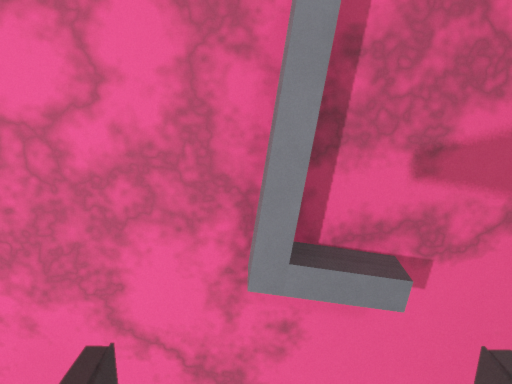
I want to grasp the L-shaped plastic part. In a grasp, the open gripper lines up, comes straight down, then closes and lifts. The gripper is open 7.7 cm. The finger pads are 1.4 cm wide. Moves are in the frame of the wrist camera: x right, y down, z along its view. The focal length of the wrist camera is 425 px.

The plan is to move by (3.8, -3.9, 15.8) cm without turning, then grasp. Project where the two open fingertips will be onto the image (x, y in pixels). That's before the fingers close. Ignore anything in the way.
(270, 190) and (401, 191)

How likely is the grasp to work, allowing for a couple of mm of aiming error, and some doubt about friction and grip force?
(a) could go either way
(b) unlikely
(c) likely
b
